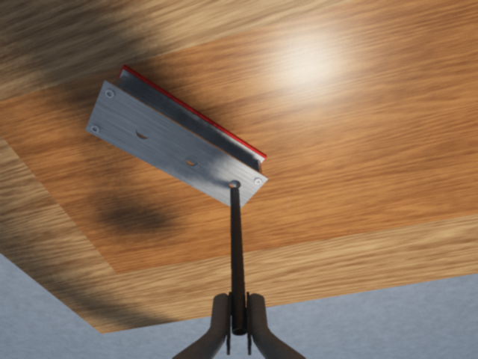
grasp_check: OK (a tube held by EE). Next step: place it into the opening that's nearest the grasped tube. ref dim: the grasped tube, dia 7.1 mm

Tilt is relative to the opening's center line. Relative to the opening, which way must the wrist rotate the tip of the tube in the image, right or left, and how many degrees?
Right, 2 degrees
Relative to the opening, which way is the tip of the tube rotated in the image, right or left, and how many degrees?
Left, 2 degrees
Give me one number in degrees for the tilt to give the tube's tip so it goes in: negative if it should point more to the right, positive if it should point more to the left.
-2°
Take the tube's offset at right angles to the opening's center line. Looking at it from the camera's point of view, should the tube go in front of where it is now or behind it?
front
